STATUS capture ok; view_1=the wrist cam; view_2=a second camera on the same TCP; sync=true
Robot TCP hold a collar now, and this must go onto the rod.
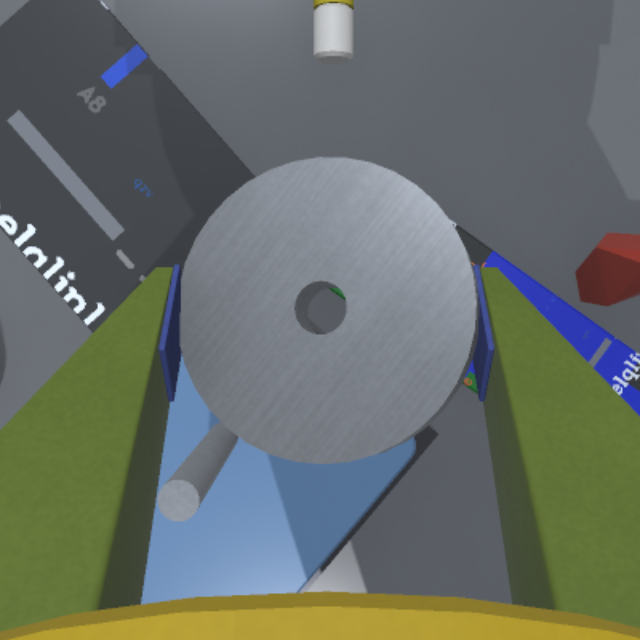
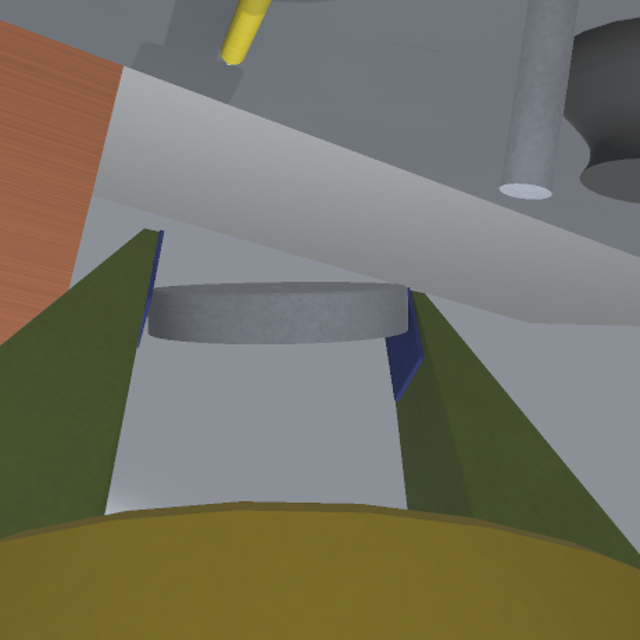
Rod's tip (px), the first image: [178, 500]
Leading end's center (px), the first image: [332, 312]
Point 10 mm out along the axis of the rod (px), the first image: [166, 517]
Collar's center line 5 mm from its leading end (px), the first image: [323, 308]
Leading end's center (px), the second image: [277, 286]
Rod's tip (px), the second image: [525, 191]
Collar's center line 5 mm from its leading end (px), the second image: [277, 320]
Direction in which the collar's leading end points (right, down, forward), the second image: [-0.01, -1.00, 0.01]
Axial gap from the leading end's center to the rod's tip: 14.5 mm
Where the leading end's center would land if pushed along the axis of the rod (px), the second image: [295, 194]
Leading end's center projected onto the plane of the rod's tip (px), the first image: [331, 310]
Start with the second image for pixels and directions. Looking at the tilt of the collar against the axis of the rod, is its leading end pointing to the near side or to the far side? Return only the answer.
Near side
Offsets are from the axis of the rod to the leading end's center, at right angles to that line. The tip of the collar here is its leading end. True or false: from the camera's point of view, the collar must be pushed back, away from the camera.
False
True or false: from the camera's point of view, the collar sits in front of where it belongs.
False
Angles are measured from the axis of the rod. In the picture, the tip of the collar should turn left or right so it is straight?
right
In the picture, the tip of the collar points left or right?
left
